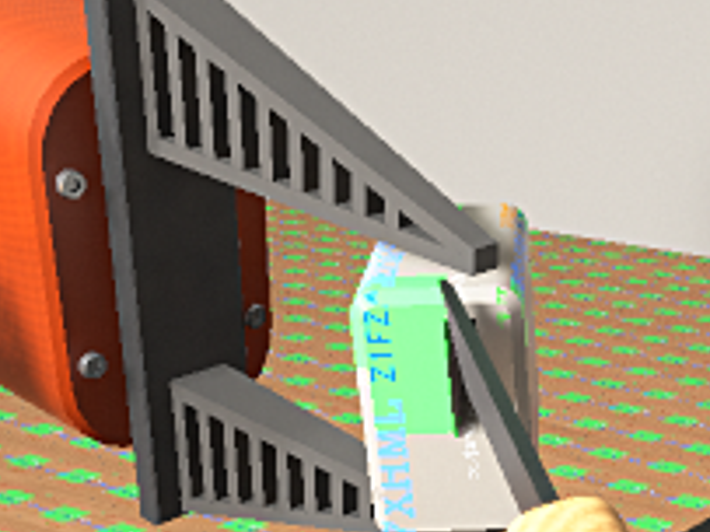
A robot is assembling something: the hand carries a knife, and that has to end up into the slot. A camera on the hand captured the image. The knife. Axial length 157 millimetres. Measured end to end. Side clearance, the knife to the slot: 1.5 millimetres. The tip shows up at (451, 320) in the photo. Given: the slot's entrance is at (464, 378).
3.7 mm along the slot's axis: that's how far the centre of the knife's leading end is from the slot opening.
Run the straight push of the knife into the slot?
No. Tilt the knife's rear end 13° left, pivoting on its tip. Twist it 9° clockwise, as seen from its rear end. Move the knife 3 mm right and 10 mm away from the camera. Then guide it straight in.
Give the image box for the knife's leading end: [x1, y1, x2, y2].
[437, 277, 464, 361]
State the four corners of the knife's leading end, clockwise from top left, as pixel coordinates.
(437, 279), (443, 277), (464, 360), (458, 361)
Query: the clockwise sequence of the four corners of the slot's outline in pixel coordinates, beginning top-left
(443, 319), (475, 318), (485, 435), (454, 437)
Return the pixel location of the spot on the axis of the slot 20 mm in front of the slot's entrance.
(457, 427)
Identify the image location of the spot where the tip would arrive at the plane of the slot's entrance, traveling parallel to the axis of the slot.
(452, 312)
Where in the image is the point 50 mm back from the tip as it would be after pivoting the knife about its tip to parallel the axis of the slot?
(425, 452)
